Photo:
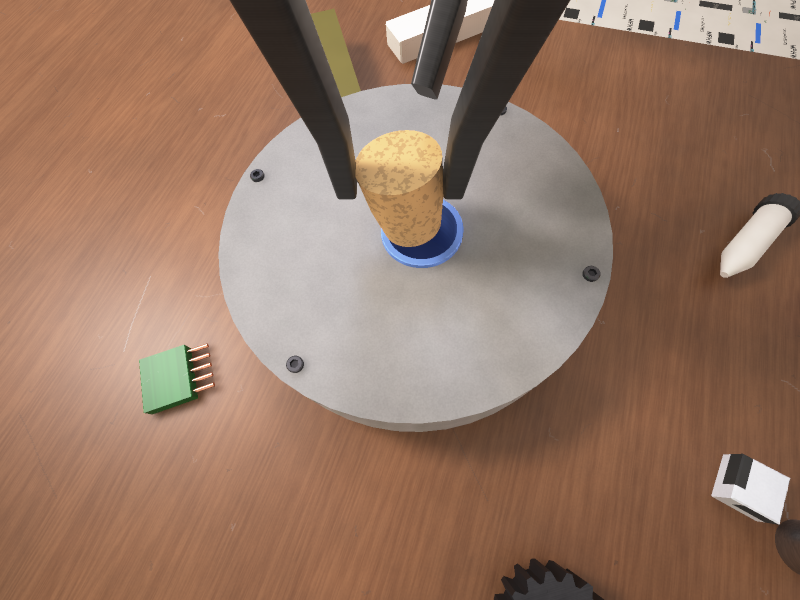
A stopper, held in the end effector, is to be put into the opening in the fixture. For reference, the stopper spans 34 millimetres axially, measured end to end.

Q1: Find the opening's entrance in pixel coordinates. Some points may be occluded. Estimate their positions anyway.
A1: [421, 228]
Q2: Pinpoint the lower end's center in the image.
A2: [412, 223]
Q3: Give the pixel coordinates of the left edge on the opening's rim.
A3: [386, 229]
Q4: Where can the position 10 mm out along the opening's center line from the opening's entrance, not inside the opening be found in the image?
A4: [421, 214]
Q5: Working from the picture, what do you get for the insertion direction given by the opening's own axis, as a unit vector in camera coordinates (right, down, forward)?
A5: [0.05, 0.39, 0.92]
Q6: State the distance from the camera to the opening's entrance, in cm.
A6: 17.5 cm
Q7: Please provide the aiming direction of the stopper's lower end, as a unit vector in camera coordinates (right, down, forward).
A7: [0.18, 0.47, 0.86]
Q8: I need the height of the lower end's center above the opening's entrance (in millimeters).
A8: 2.1
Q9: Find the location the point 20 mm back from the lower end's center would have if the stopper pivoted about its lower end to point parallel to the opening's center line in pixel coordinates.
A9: [410, 193]
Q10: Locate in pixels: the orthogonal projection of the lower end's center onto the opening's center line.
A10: [421, 225]
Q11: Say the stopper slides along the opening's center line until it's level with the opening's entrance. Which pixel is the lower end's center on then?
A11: [412, 225]
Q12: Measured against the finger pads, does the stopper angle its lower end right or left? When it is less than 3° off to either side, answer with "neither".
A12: Right
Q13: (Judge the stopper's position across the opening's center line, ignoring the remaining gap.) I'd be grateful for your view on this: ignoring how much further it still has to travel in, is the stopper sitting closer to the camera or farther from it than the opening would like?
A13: farther
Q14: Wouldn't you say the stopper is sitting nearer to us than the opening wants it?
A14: No
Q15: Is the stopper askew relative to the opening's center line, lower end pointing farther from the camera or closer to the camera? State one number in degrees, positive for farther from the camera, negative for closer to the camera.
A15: -6
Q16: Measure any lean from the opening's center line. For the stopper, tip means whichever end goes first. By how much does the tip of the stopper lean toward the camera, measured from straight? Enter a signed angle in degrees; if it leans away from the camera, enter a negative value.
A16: 6°
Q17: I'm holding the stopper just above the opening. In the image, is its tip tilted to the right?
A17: Yes
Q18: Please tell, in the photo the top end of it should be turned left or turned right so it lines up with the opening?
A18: right
